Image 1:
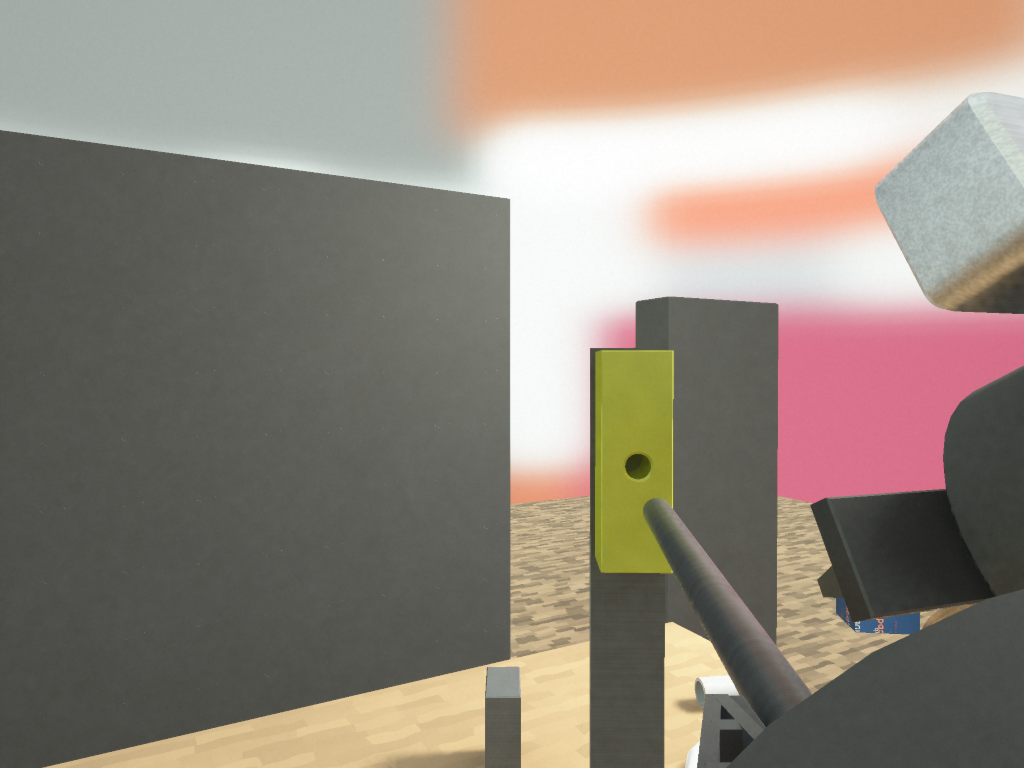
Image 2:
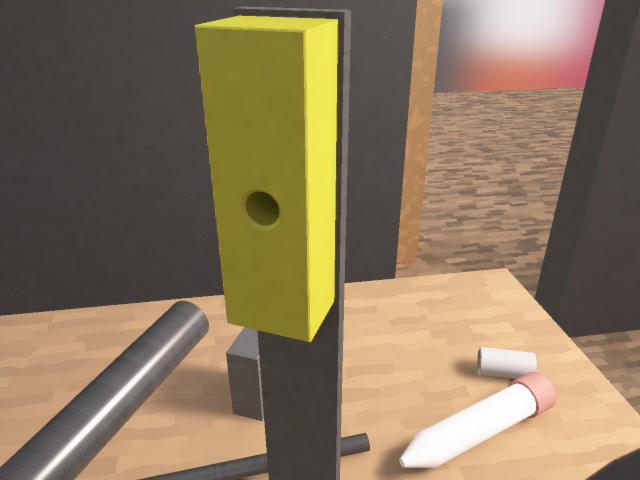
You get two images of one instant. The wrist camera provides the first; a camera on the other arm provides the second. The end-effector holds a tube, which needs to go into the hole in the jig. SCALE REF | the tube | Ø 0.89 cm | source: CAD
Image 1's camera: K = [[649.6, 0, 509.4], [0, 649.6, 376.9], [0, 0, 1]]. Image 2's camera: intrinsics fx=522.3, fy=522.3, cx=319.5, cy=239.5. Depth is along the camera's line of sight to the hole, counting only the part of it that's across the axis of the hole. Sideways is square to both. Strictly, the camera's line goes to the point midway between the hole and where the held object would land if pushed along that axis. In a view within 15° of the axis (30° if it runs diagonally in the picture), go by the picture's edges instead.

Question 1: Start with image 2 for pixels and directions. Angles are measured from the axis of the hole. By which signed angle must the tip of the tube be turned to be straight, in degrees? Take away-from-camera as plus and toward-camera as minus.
+2°

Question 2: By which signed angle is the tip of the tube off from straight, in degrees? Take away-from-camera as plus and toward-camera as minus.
-2°

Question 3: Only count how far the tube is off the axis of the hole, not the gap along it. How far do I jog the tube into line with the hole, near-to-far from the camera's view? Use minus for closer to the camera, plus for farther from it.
-7 mm

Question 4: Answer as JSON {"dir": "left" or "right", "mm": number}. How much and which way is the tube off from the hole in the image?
{"dir": "right", "mm": 6}

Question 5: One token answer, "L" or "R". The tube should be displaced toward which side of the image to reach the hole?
L
